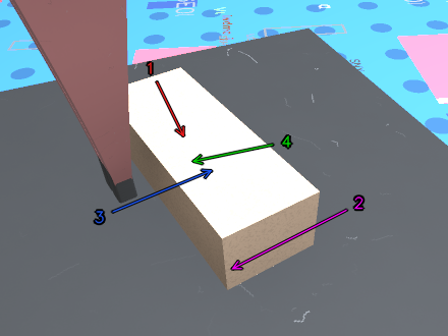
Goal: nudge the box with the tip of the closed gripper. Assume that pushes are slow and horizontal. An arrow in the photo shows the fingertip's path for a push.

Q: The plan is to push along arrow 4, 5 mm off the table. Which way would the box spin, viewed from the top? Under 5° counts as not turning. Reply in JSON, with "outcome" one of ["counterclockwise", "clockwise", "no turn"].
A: {"outcome": "counterclockwise"}
